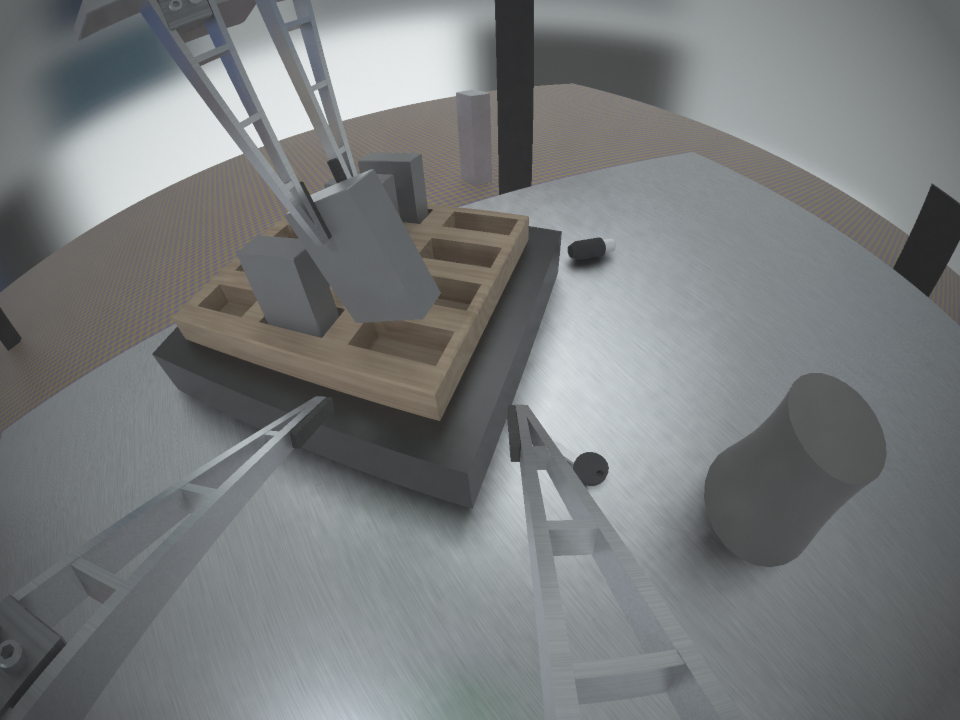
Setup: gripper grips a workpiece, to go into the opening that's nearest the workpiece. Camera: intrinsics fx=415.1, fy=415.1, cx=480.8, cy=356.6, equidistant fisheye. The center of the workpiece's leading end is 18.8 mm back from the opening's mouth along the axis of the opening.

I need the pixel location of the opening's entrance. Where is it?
(400, 337)
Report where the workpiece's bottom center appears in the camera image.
(396, 309)
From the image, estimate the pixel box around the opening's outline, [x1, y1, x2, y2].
[347, 314, 454, 366]
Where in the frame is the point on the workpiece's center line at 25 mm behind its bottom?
(370, 266)
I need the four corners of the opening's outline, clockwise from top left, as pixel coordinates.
(370, 314), (454, 331), (435, 366), (347, 344)
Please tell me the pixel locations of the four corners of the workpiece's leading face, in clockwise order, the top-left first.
(375, 301), (440, 294), (423, 319), (357, 323)
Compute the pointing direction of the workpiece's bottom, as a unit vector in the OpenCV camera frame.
[0.37, 0.69, 0.62]
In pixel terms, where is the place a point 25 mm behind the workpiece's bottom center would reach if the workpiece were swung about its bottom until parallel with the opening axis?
(387, 265)
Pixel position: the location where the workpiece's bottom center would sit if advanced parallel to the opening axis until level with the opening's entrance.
(403, 338)
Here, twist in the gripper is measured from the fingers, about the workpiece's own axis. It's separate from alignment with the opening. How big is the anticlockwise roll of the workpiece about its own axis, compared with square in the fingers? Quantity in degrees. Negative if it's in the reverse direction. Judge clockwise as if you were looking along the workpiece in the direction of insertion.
4
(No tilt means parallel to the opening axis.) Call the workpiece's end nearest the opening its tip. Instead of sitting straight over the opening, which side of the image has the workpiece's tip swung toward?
Right
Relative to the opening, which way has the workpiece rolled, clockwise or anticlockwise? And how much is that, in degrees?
4° clockwise
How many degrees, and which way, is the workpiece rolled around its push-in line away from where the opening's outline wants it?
4° clockwise.
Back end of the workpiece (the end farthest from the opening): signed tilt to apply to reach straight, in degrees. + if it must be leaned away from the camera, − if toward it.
-11°
